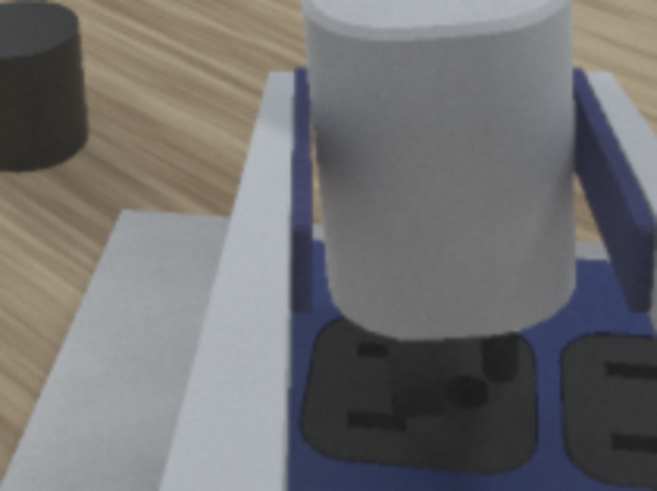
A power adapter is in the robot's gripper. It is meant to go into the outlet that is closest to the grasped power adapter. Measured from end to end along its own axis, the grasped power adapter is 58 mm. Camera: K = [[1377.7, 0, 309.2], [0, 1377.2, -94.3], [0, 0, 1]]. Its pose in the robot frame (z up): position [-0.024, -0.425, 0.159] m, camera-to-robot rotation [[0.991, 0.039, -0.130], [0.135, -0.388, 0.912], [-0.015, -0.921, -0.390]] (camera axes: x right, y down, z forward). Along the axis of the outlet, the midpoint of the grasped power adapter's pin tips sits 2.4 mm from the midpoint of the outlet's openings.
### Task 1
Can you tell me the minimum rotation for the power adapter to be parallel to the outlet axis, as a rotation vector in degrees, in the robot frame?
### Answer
[0, 4, 0]
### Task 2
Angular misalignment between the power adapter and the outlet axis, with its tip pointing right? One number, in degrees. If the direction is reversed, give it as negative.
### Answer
+4
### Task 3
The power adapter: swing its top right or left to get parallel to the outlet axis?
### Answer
Right
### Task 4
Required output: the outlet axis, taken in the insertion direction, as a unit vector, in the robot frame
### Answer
[0.00, 0.00, -1.00]
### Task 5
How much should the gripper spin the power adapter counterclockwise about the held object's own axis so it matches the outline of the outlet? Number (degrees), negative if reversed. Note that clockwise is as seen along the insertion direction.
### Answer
-8
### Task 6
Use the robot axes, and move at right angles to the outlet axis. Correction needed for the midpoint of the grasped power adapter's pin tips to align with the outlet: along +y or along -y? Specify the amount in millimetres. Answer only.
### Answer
0 mm
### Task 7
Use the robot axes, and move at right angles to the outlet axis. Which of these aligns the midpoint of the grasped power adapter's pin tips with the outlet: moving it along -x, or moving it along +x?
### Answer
-x
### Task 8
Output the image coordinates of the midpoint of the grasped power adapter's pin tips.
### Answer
[454, 375]
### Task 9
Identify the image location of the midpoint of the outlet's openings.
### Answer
[420, 388]
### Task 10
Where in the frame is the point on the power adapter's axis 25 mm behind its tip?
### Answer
[445, 211]
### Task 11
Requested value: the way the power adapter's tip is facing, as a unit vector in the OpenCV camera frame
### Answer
[0.08, 0.92, 0.38]
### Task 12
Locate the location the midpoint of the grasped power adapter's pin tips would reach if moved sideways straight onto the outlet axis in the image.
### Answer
[421, 373]
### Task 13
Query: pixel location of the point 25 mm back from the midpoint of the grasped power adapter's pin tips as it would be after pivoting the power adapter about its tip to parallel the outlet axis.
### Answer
[459, 211]
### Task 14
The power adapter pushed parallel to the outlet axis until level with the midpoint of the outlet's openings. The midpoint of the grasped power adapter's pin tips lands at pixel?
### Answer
[454, 390]
